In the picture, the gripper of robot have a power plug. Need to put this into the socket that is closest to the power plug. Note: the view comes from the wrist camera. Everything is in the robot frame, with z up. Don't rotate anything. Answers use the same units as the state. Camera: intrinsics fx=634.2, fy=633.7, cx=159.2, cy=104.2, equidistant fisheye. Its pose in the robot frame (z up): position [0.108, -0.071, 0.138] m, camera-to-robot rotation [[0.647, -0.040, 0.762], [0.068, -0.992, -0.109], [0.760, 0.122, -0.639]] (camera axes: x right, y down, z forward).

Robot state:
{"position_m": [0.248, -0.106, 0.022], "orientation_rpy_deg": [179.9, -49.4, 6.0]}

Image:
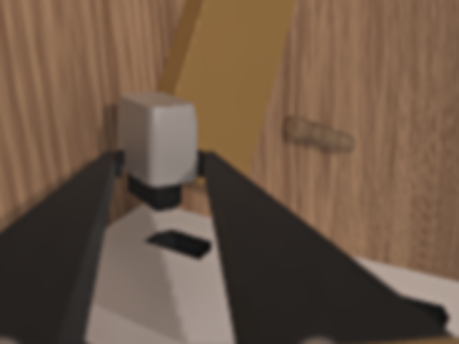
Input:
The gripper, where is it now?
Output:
[0.248, -0.106, 0.022]
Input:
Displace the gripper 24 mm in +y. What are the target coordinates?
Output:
[0.248, -0.082, 0.022]
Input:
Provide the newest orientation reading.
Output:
[179.9, -49.4, 6.0]
